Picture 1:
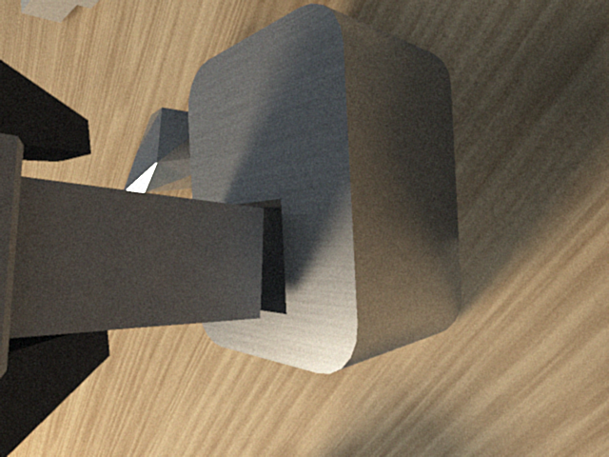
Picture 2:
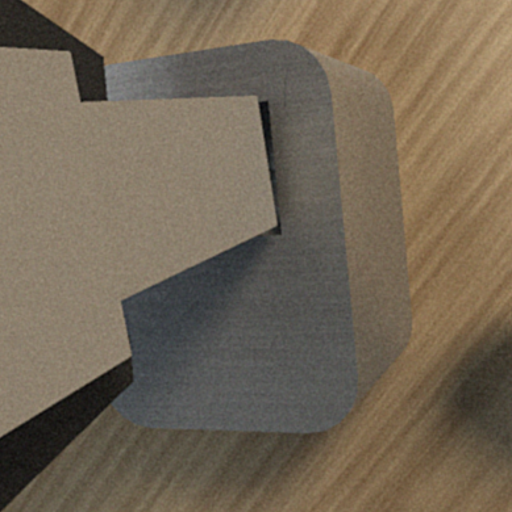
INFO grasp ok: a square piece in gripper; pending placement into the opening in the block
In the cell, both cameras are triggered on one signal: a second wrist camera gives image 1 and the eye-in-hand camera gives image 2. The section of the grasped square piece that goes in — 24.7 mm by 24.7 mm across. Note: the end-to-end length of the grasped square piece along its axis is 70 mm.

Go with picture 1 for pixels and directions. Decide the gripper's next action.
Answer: Swing the square piece's tail end 6 degrees toward the bottom of the picture, pivoting on its tip. Shift the square piece 1.1 mm toward the top of the picture and 1.7 mm toward the viewer. Then slide it straight in.
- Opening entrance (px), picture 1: (249, 256)
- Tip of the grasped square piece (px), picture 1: (230, 262)
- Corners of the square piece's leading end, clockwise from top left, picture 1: (206, 215), (263, 208), (260, 318), (202, 309)
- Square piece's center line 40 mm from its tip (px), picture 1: (48, 257)
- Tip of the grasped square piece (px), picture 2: (209, 167)
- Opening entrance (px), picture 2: (215, 173)
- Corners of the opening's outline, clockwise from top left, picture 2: (152, 115), (268, 100), (281, 234), (166, 241)
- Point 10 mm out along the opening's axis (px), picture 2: (186, 175)
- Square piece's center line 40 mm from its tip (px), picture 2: (45, 205)
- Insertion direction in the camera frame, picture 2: [0.27, -0.08, 0.96]
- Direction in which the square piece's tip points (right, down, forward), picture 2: [0.26, -0.19, 0.95]
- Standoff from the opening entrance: 4.5 mm
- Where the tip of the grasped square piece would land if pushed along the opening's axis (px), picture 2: (222, 167)
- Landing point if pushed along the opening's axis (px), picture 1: (245, 260)

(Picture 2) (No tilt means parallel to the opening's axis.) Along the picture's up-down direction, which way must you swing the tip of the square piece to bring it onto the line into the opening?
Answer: Downward

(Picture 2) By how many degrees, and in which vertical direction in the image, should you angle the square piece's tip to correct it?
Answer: 6° down
